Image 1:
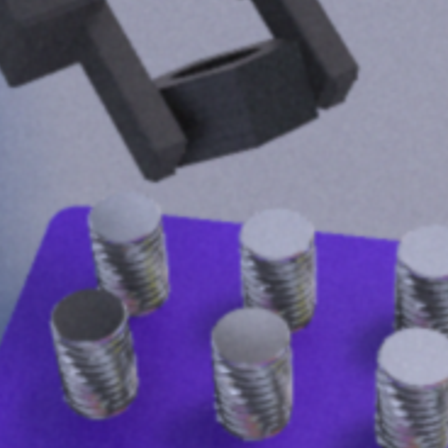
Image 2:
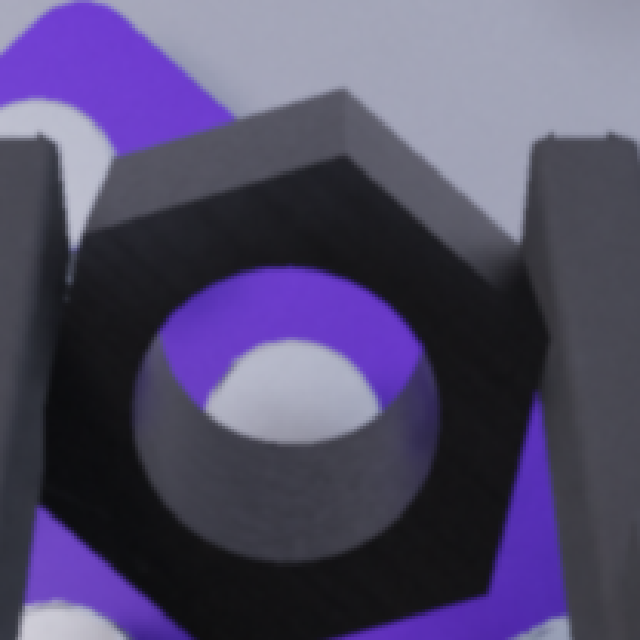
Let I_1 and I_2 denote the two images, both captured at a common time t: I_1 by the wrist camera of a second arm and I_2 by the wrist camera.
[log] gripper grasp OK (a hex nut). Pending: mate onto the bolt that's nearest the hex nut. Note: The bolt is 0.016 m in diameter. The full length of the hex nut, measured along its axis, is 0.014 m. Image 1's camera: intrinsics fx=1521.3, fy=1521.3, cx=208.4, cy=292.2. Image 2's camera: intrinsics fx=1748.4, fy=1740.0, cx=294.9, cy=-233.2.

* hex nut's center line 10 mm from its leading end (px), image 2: [287, 386]
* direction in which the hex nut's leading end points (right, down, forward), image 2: [0.02, -0.09, 1.00]
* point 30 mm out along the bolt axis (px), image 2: [295, 363]
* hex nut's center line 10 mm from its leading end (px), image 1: [221, 83]
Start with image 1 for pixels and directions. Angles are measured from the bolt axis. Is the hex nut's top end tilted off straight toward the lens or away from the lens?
Away from the lens, 32 degrees.
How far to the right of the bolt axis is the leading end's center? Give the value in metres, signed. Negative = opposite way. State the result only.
-0.0001
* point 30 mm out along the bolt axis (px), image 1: [244, 224]
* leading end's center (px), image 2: [292, 315]
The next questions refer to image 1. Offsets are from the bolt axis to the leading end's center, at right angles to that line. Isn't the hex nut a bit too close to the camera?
No
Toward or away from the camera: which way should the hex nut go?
Toward the camera
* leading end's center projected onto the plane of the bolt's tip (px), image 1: [249, 332]
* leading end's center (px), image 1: [239, 139]
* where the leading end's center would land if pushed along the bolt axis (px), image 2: [288, 440]
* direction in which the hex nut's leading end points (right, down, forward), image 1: [0.31, 0.92, 0.25]
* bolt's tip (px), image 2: [292, 430]
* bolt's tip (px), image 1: [250, 335]
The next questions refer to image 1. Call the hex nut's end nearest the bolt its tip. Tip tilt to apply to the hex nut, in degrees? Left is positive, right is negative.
+14°
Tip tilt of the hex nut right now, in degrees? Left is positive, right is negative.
-14°
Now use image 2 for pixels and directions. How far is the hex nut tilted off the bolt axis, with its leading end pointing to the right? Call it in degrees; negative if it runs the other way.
+2
